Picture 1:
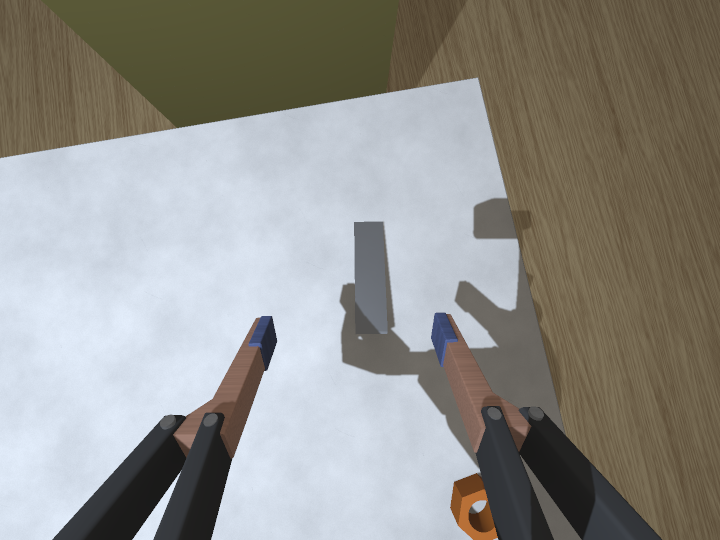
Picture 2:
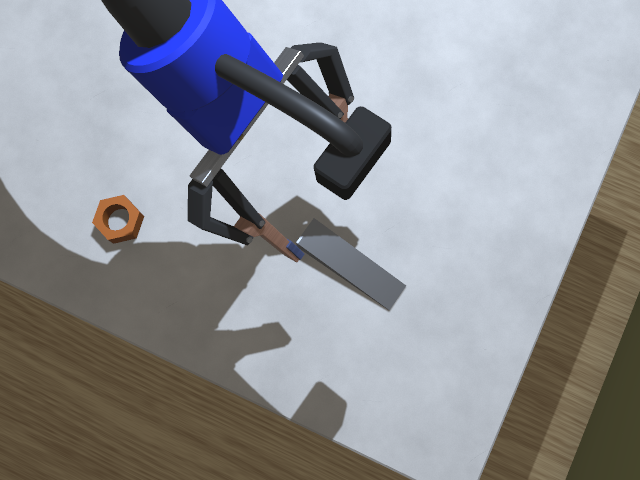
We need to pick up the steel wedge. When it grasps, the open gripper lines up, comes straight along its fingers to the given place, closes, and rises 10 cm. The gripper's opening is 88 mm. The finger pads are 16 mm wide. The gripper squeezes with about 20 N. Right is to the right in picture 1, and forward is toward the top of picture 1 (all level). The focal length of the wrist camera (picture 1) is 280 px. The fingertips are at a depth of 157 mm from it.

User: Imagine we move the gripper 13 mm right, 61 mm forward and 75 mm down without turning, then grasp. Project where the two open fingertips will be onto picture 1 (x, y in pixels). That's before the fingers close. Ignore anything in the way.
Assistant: (318, 246) and (422, 244)

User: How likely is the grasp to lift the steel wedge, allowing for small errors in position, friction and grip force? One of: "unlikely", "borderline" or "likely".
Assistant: unlikely

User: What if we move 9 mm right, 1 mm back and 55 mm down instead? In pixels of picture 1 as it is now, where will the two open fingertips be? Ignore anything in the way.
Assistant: (307, 322) and (424, 320)

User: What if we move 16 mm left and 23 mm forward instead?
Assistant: (248, 286) and (403, 284)

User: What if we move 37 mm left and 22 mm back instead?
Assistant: (206, 369) and (366, 365)

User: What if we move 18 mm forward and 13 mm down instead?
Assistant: (282, 297) and (425, 294)

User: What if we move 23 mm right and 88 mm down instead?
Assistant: (331, 317) and (432, 315)

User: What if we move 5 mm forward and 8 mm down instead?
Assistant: (279, 319) and (428, 316)

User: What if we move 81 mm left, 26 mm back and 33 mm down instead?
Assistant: (166, 363) and (299, 360)
